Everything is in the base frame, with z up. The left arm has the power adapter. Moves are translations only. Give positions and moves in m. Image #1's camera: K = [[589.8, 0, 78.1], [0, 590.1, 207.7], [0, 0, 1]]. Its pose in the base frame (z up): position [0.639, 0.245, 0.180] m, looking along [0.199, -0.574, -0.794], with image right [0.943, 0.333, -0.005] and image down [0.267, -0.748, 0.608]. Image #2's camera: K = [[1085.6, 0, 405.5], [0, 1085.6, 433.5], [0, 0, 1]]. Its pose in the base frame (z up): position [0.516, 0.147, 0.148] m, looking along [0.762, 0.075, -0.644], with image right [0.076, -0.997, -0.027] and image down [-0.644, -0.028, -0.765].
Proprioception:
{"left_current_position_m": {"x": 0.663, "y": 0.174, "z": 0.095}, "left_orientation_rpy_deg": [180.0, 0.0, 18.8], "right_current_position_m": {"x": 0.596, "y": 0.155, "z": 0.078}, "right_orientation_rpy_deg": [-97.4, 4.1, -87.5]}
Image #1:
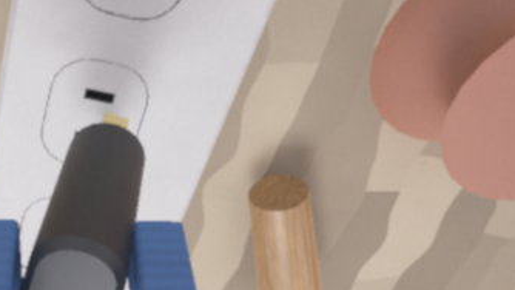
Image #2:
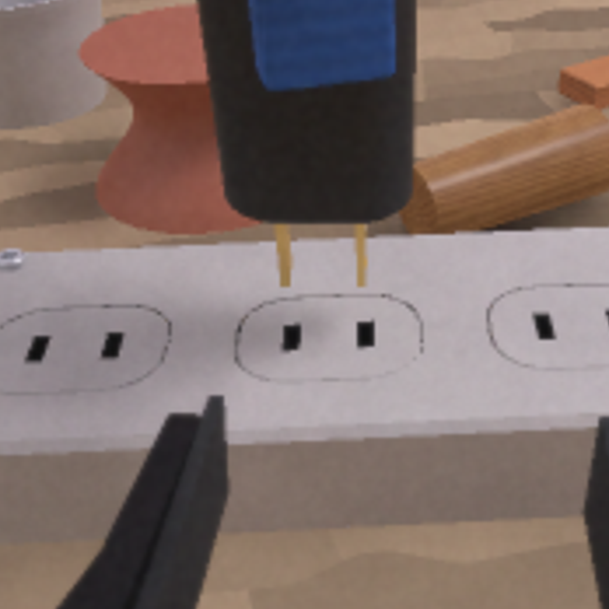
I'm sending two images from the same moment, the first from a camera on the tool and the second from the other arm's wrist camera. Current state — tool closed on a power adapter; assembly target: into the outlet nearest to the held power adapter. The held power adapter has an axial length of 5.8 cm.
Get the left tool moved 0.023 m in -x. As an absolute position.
{"x": 0.640, "y": 0.174, "z": 0.095}
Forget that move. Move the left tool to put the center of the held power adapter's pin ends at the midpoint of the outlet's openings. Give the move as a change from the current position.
{"x": -0.004, "y": -0.001, "z": -0.010}
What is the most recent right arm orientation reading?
[-97.4, 4.1, -87.5]
